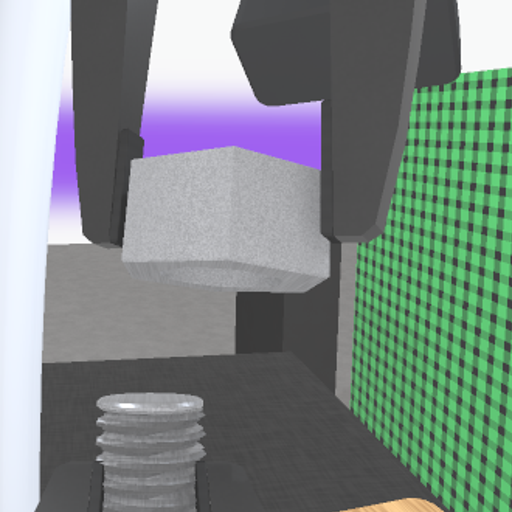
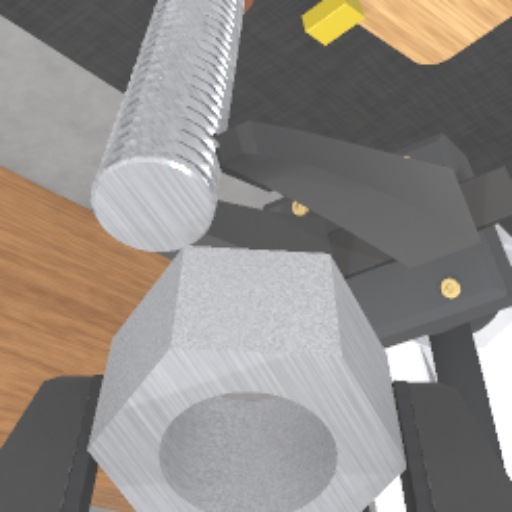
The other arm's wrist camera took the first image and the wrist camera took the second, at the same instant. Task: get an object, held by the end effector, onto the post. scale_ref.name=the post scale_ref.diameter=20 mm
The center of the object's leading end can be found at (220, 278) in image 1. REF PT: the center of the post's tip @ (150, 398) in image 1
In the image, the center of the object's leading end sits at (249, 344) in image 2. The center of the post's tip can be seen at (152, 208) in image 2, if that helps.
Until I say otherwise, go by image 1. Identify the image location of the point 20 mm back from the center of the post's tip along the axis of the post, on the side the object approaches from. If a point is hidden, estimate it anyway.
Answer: (150, 286)
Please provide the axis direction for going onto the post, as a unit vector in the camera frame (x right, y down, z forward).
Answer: [0.00, 0.97, -0.24]
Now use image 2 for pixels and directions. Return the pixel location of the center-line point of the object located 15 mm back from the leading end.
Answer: (248, 443)
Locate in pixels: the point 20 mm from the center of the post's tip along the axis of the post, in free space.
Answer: (127, 311)
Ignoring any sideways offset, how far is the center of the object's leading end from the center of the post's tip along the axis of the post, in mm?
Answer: 20.5 mm
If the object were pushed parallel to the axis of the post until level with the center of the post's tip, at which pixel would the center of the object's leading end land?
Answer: (257, 235)
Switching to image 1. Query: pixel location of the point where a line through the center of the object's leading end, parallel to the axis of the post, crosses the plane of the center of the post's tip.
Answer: (224, 406)
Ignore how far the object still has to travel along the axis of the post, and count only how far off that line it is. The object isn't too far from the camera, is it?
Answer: No, it isn't.
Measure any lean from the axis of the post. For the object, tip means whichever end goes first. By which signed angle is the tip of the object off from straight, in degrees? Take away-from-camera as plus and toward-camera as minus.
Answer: -4°
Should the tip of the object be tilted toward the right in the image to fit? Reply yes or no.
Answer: yes
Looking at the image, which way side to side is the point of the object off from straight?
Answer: Left
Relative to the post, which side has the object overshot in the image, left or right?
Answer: Right
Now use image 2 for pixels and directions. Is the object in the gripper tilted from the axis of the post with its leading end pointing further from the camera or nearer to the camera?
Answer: further
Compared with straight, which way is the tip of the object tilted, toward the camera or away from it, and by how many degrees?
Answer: Away from the camera, 6°
